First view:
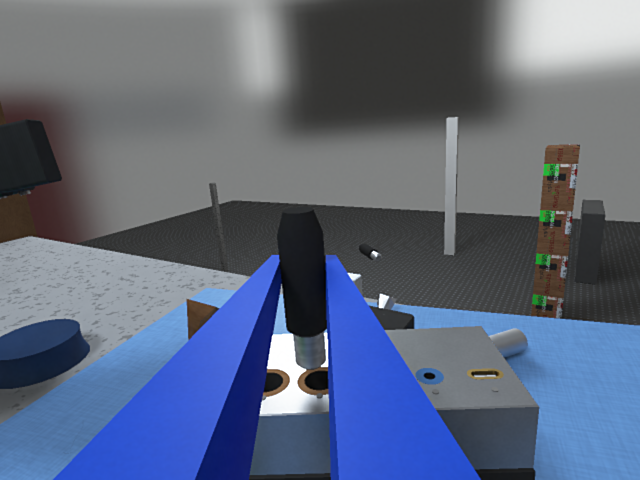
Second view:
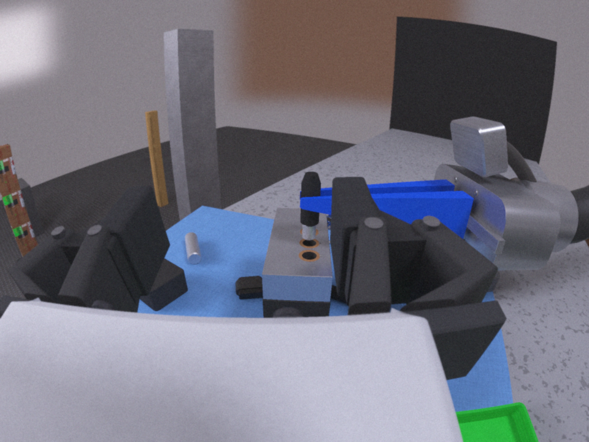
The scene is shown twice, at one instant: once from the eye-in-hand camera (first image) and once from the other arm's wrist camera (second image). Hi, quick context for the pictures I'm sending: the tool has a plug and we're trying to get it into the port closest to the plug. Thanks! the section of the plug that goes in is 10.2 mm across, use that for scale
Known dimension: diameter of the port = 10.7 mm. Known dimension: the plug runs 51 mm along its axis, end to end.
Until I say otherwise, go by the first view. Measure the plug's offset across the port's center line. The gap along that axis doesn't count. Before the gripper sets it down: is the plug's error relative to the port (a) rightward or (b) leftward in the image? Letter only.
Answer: b

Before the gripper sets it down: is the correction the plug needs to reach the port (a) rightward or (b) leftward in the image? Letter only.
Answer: a

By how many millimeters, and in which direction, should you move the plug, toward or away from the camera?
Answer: 1.0 mm toward the camera
